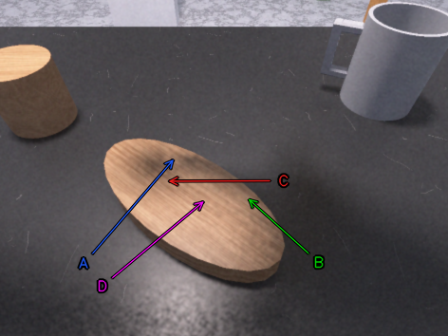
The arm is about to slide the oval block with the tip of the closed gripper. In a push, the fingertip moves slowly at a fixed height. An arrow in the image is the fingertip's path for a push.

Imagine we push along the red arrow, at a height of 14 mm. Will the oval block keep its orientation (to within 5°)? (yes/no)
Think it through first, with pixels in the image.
The push goes from (269, 180) to (169, 181).
In the image, it goes mostly left.
The center of mass is at (185, 200).
The push's line passes above the center of mass.
Pushing left, above the center of mass, turns it counterclockwise.
Answer: no
